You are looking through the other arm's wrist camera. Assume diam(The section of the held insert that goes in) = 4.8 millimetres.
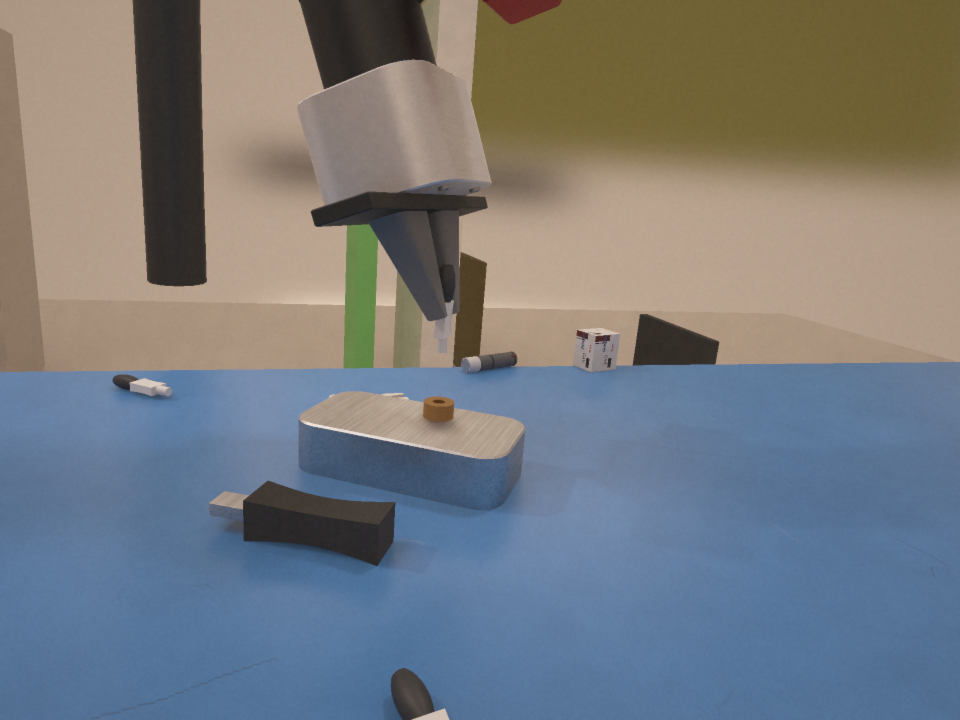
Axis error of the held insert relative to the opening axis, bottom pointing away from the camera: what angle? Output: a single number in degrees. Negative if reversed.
0.0
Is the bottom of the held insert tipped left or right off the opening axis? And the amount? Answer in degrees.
0.0 degrees
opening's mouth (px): [439, 401]
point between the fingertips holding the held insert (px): [444, 316]
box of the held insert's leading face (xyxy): [436, 350, 447, 353]
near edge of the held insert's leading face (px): [441, 353]
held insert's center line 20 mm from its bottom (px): [444, 306]
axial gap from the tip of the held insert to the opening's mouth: 22.9 mm
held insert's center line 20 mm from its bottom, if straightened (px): [444, 306]
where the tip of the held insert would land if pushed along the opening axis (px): [438, 401]
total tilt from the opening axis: 0.0 degrees
